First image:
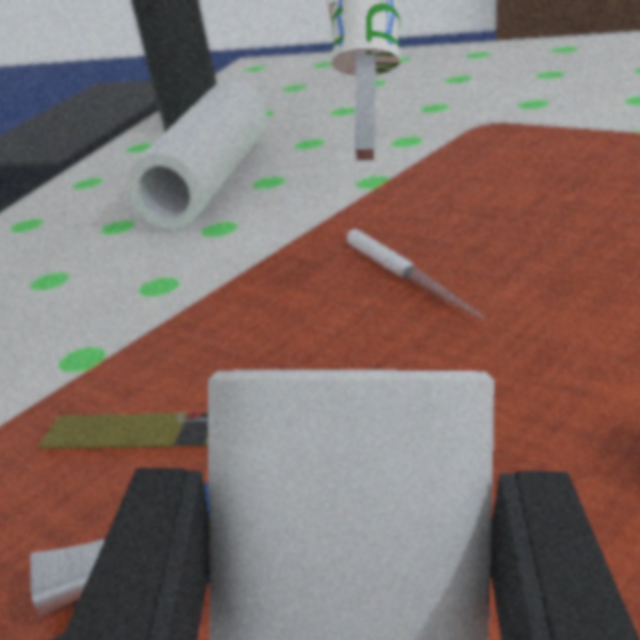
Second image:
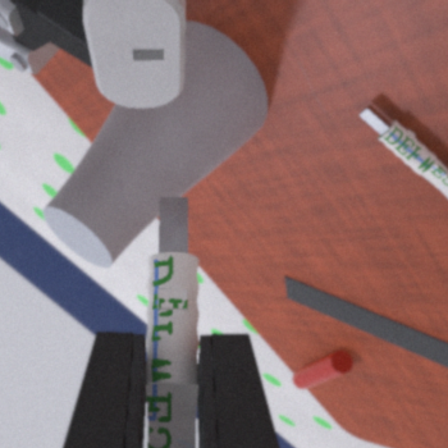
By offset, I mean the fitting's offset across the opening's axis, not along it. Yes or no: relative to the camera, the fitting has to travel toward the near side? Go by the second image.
Yes
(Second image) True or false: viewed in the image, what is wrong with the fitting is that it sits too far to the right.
True
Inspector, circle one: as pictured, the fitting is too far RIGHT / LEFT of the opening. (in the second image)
Right
